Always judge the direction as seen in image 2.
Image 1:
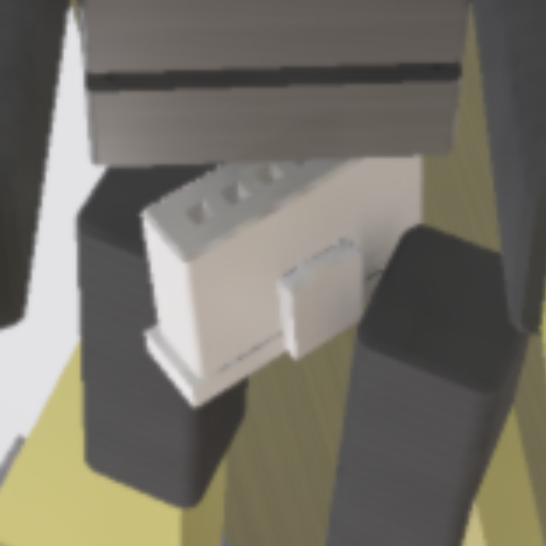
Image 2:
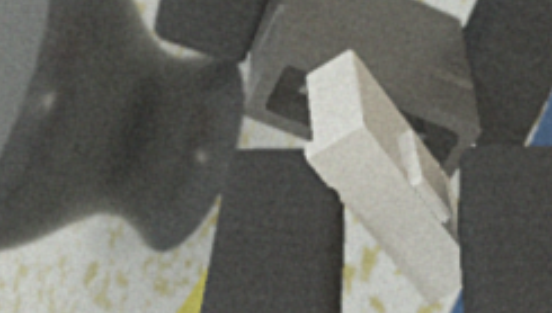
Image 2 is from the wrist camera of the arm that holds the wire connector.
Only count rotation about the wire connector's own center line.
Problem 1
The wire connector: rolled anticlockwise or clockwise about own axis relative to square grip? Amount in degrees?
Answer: Anticlockwise, 31°
